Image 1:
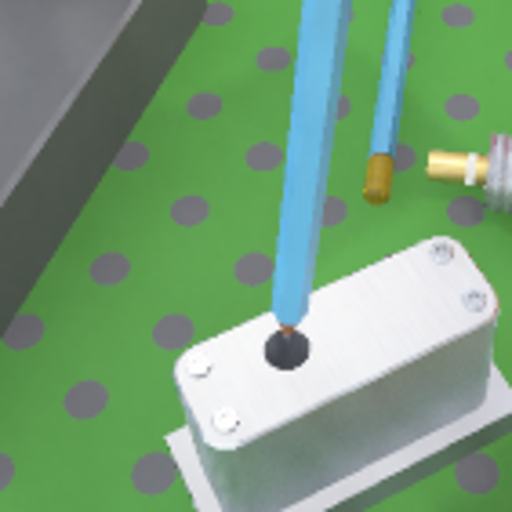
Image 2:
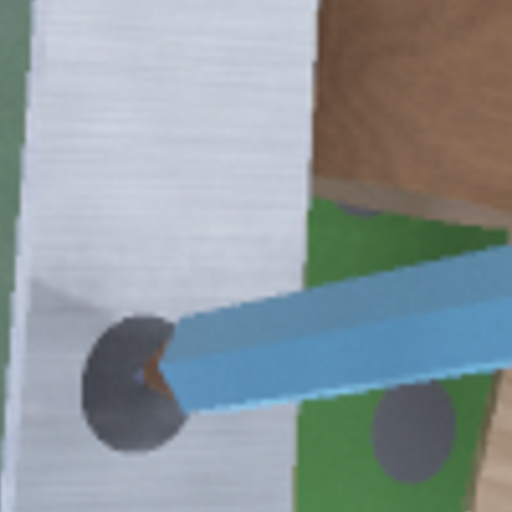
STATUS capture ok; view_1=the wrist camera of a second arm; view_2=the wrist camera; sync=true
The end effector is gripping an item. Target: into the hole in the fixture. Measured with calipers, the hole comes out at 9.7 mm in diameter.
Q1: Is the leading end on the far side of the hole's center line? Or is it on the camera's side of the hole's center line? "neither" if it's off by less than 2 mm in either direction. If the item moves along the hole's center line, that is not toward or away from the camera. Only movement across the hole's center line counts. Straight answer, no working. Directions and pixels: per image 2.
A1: neither
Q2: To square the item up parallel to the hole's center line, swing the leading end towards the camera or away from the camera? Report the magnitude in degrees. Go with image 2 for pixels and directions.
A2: towards, 3°
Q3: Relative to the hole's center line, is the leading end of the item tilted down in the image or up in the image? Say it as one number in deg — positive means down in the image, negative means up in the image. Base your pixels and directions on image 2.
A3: 9
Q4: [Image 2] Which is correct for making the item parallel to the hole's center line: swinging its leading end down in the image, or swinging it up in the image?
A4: up
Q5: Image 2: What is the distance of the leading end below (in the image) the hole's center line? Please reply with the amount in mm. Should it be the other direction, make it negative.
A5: -1
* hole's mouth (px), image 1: (286, 349)
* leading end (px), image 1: (286, 337)
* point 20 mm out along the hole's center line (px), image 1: (279, 298)
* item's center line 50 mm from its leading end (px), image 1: (307, 168)
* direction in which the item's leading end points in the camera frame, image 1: [-0.15, 0.69, 0.71]
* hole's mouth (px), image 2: (140, 384)
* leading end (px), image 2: (141, 376)
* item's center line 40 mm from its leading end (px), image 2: (471, 314)
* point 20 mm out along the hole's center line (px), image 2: (297, 409)
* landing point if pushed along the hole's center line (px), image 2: (125, 374)
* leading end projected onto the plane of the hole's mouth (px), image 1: (287, 343)
